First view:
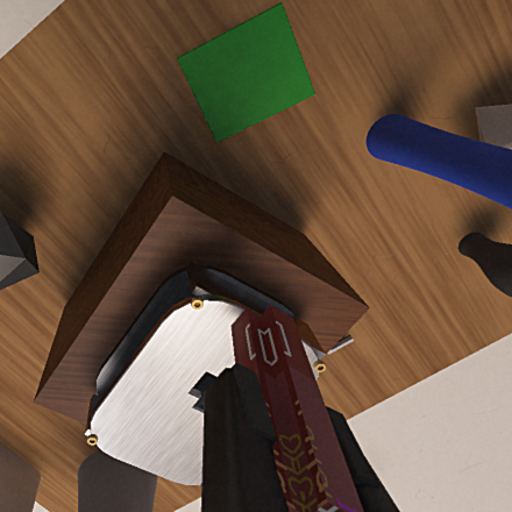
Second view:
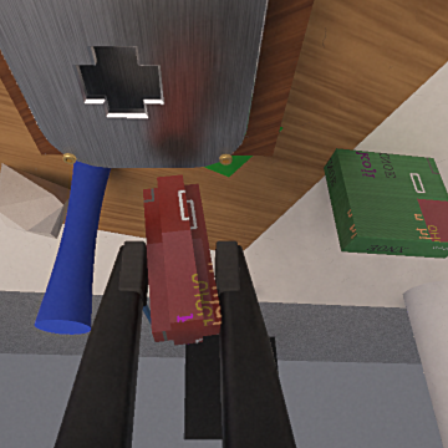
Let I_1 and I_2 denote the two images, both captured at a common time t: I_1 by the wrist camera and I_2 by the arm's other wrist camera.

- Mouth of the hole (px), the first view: (221, 394)
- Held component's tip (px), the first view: (263, 332)
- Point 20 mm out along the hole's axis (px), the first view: (235, 455)
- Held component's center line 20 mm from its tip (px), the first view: (277, 392)
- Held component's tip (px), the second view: (171, 194)
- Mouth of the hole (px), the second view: (120, 85)
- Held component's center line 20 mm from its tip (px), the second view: (177, 245)
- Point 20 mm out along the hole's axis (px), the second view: (111, 142)
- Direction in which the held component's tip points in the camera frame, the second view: [-0.13, -0.83, 0.54]
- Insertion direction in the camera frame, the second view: [0.00, -0.87, 0.49]
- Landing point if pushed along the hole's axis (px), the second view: (172, 171)
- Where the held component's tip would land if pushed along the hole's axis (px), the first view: (254, 309)
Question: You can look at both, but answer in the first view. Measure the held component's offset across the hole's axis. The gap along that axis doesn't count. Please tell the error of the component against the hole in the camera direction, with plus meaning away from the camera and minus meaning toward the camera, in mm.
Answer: -32.1 mm
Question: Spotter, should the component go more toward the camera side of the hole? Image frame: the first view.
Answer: No
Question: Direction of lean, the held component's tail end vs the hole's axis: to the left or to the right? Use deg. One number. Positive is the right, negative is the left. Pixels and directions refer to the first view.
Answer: -8
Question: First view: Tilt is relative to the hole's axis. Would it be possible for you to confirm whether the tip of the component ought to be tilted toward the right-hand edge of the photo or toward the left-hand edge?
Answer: It ought to be tilted toward the left-hand edge.
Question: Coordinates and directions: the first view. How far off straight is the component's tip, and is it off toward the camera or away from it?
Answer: 3°, away from the camera
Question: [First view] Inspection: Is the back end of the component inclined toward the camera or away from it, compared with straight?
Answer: The back end is inclined 3° toward the camera.
